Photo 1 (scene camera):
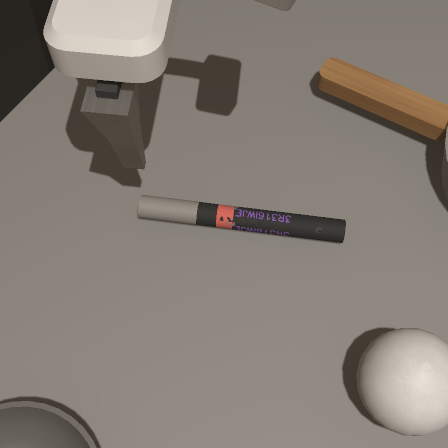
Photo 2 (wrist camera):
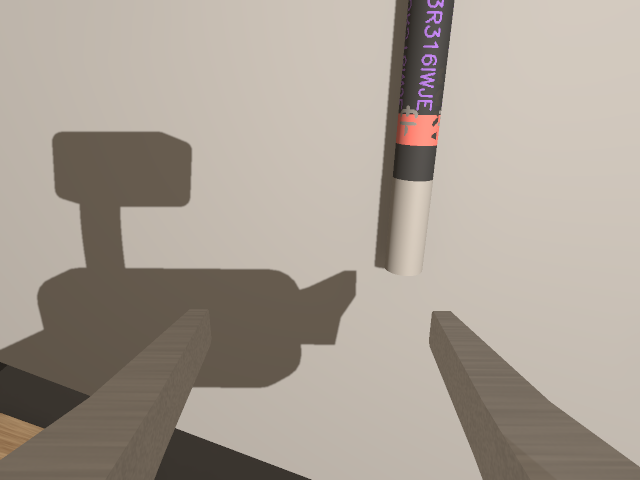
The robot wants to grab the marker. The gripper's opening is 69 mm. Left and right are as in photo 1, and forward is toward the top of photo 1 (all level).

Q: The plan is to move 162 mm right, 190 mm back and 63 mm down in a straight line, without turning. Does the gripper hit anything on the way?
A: Yes
